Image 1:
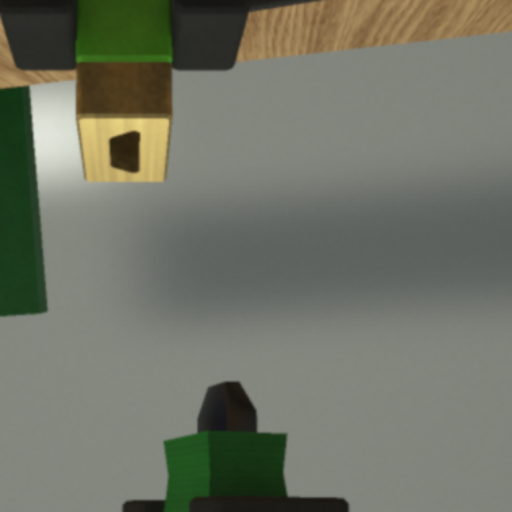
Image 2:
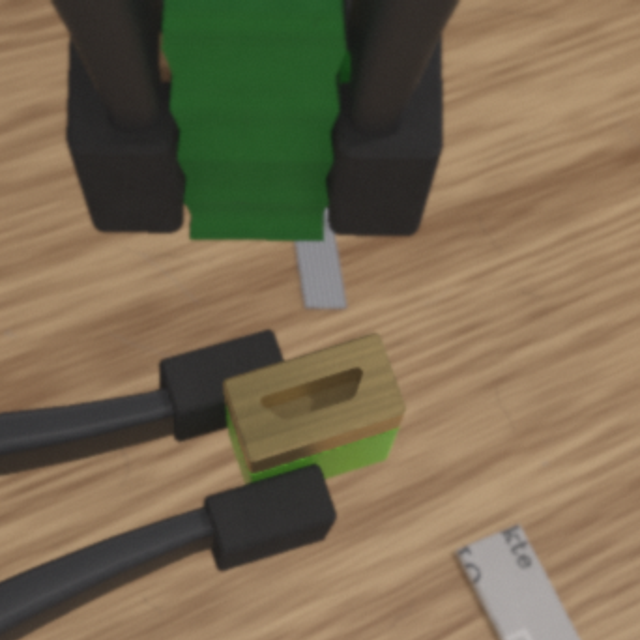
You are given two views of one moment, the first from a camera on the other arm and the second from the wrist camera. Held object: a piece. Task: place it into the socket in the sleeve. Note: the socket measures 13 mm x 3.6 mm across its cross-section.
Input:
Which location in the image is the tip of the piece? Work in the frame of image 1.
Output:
(221,384)
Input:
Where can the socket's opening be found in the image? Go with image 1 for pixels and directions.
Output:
(124,153)
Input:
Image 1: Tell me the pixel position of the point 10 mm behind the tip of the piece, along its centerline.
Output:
(223,477)
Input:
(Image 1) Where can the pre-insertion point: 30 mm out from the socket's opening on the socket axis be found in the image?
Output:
(124,401)
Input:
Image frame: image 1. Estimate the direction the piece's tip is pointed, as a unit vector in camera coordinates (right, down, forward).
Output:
[0.00, -0.97, 0.23]
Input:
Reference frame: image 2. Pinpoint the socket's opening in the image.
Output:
(314,395)
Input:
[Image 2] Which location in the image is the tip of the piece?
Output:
(257,221)
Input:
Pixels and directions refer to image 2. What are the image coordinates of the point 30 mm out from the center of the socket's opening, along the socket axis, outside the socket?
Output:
(326,304)
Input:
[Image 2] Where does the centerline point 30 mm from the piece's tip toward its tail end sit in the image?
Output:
(255,50)
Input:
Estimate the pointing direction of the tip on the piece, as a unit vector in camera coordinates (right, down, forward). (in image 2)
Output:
[-0.02, 0.15, 0.99]
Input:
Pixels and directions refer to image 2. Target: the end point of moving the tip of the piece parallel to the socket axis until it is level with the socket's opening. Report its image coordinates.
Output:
(259,323)
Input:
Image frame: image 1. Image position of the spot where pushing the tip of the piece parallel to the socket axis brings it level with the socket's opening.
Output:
(215,141)
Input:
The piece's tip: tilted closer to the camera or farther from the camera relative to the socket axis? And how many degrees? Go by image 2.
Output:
0 degrees
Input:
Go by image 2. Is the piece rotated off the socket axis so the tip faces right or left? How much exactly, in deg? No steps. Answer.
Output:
0 degrees
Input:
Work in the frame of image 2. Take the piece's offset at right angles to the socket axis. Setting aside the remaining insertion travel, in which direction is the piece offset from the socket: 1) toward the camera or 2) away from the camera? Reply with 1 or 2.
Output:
2
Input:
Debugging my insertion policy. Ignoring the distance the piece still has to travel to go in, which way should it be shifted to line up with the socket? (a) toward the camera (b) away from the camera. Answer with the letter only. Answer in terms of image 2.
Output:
a
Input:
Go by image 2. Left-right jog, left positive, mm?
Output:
-7.1 mm
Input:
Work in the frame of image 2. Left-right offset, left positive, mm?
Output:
7.1 mm
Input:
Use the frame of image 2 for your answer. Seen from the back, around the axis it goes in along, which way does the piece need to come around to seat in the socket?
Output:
Counterclockwise
